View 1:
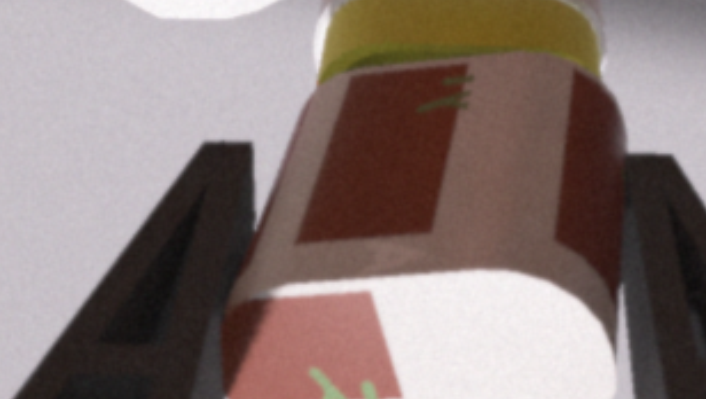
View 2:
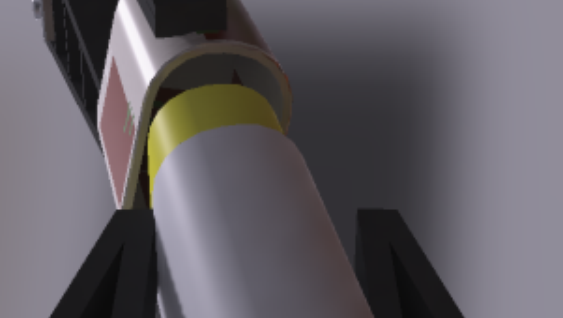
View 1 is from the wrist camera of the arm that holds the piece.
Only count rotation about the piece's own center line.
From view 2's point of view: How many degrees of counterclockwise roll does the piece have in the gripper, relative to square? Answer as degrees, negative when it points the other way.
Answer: -13.9
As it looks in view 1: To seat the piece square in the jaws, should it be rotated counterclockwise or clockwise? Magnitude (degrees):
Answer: Clockwise, 13.9°
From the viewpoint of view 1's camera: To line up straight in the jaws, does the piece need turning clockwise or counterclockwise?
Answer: Clockwise
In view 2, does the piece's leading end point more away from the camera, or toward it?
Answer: Toward
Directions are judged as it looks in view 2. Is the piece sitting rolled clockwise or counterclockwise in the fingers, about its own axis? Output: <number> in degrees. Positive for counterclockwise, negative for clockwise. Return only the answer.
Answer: -13.9
